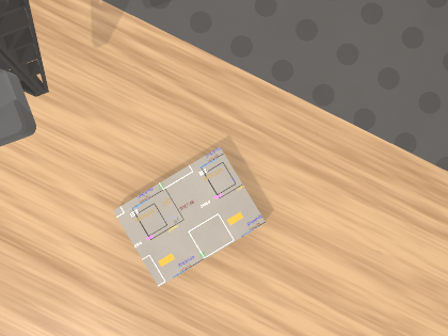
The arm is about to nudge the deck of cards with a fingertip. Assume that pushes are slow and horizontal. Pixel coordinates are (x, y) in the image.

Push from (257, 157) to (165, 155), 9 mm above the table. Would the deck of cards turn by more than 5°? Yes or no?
Yes
